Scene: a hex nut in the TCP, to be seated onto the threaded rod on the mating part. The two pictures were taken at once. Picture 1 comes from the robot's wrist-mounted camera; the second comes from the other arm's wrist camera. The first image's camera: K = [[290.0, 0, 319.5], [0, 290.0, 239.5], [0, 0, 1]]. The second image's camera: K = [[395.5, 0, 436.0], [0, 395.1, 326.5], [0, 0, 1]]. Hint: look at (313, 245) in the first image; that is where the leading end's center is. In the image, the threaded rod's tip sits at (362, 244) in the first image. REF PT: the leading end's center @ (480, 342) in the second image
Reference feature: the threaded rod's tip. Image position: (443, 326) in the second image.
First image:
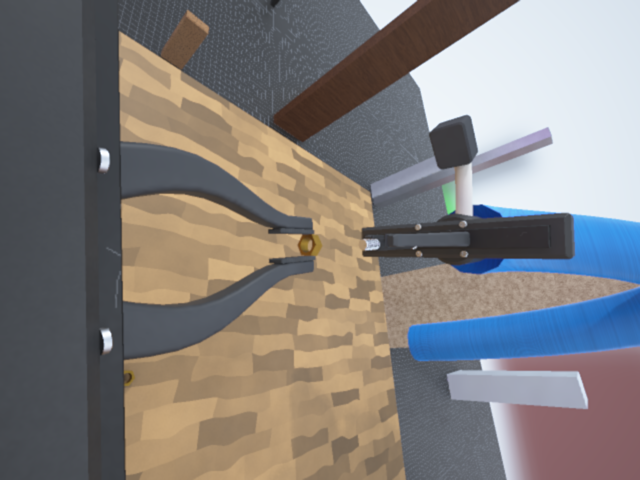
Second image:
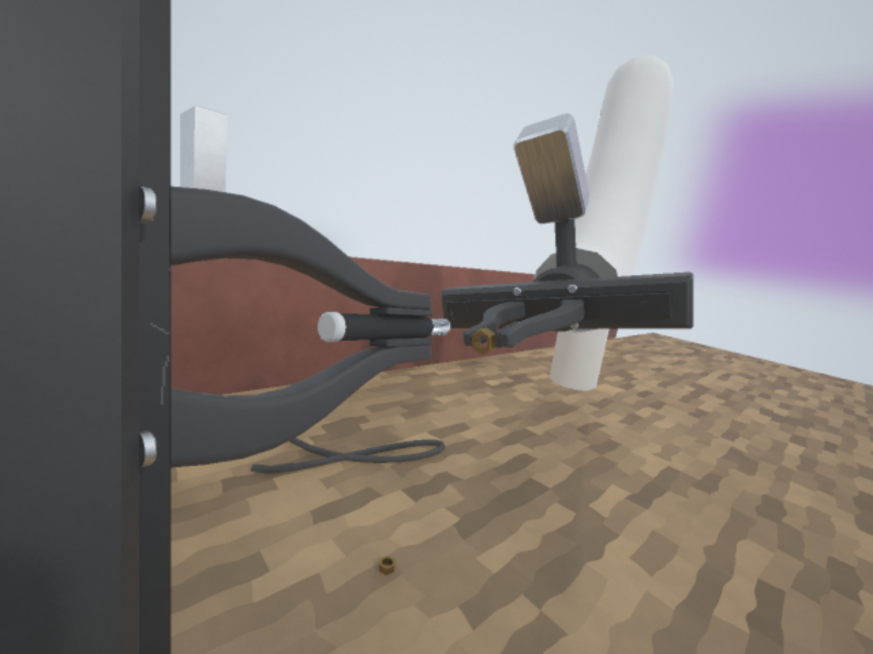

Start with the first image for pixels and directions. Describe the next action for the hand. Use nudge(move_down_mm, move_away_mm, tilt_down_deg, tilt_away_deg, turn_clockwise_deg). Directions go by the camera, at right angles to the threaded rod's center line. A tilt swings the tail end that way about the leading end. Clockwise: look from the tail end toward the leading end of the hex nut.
nudge(0.2, -6.5, 7, 6, 0)
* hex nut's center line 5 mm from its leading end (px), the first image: (306, 244)
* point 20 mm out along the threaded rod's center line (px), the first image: (337, 245)
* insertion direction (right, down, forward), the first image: [0.70, -0.01, 0.71]
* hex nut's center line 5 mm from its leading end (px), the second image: (486, 340)
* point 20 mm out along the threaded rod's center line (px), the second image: (469, 326)
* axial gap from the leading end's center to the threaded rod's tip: 29.5 mm
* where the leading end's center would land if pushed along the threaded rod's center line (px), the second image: (444, 344)
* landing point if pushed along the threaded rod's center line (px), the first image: (352, 244)
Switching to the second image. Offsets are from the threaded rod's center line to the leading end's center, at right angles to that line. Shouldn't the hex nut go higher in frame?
Yes
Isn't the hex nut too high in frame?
No
